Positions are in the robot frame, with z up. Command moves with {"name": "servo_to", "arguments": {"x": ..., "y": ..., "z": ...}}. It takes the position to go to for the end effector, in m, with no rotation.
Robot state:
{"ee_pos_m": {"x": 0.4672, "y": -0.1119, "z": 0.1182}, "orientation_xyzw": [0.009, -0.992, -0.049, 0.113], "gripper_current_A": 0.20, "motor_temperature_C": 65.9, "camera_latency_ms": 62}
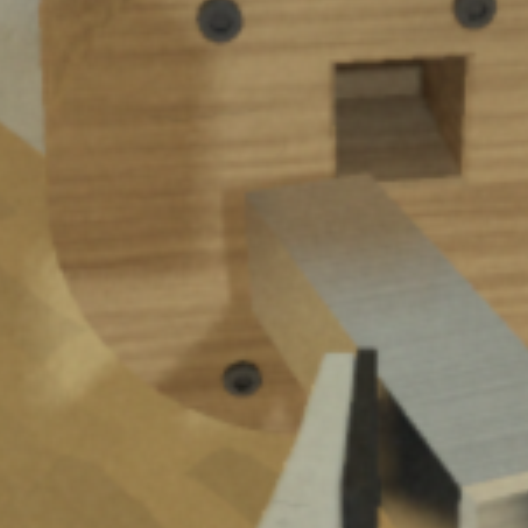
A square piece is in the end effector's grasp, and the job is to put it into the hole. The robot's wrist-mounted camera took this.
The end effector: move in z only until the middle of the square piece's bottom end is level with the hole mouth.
{"name": "servo_to", "arguments": {"x": 0.4672, "y": -0.1119, "z": 0.0975}}
